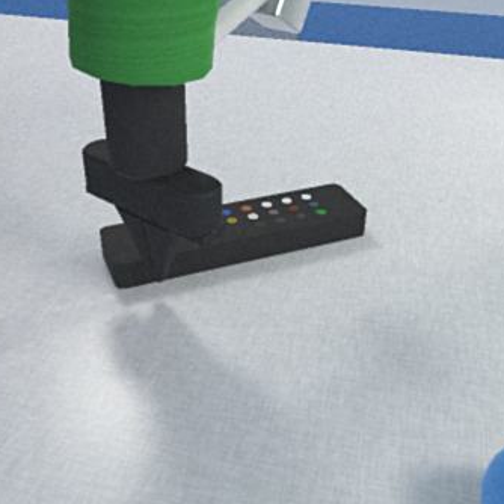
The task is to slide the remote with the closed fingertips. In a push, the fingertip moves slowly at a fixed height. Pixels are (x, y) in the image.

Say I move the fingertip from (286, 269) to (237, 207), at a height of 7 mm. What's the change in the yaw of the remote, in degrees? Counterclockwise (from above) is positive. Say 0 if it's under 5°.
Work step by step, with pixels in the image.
In the image, it goes mostly up.
The center of mass is at (237, 231).
The push's line passes right of the center of mass.
Pushing up, right of the center of mass, turns it counterclockwise.
Answer: 39
